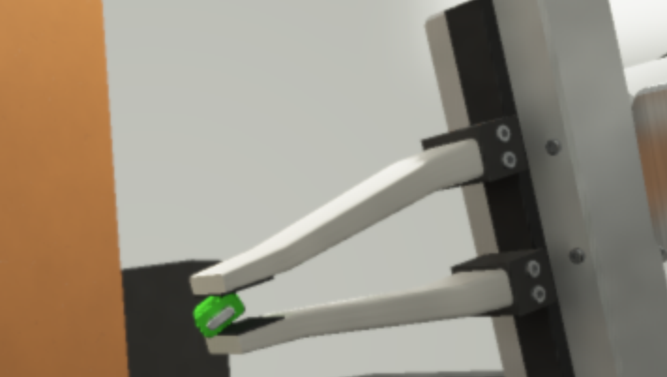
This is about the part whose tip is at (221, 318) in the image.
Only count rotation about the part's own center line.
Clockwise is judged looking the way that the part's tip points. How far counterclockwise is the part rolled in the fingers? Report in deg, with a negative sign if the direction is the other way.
-23
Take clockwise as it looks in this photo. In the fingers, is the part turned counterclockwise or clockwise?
counterclockwise
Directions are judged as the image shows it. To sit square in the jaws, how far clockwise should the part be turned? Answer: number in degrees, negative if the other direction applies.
23
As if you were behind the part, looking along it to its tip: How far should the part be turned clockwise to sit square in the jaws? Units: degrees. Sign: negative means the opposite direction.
-23
